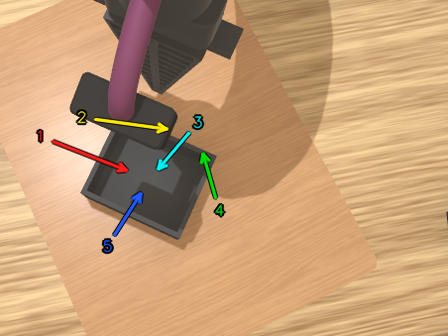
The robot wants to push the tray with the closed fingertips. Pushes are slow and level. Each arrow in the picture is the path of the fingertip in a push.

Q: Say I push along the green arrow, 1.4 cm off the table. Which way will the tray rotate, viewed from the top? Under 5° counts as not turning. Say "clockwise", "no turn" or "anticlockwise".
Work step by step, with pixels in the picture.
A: The push goes from (215, 197) to (203, 153).
In the picture, it goes mostly up.
The center of mass is at (149, 178).
The push's line passes right of the center of mass.
Pushing up, right of the center of mass, turns it counterclockwise.
Answer: anticlockwise
